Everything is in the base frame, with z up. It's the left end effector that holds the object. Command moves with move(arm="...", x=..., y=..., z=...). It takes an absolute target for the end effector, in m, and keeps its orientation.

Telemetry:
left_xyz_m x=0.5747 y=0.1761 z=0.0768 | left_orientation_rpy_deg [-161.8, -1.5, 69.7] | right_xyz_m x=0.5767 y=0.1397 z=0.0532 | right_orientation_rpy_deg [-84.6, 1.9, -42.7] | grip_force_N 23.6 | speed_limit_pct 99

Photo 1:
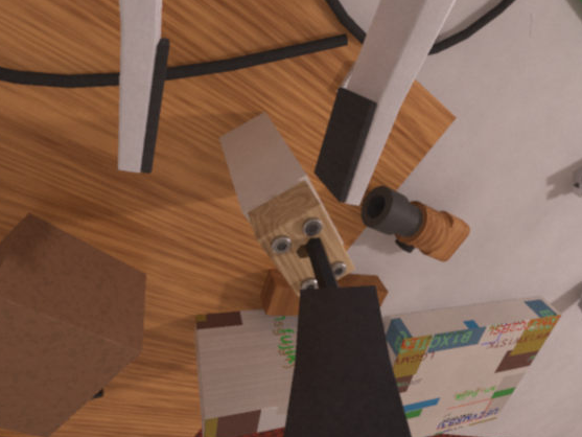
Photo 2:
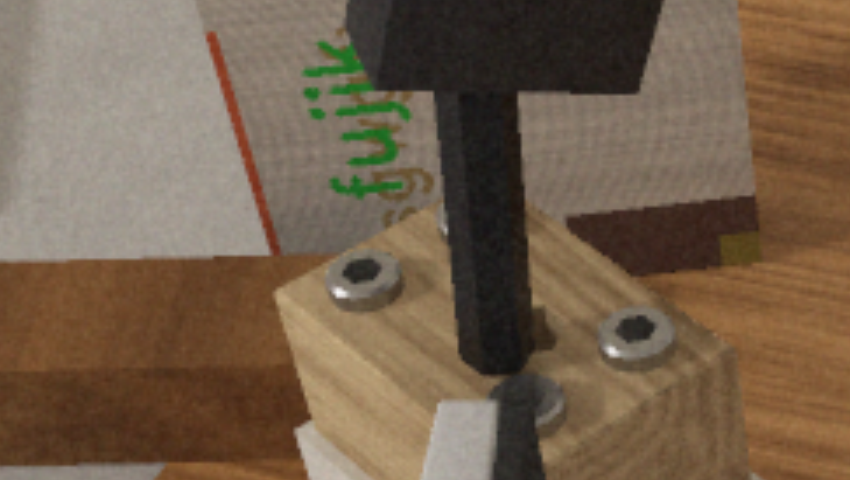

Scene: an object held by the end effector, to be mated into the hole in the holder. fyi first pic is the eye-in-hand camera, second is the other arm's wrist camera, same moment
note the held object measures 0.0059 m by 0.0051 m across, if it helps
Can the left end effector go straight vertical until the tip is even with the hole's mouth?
move(arm="left", x=0.5747, y=0.1761, z=0.0764)
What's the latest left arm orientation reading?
[-161.8, -1.5, 69.7]
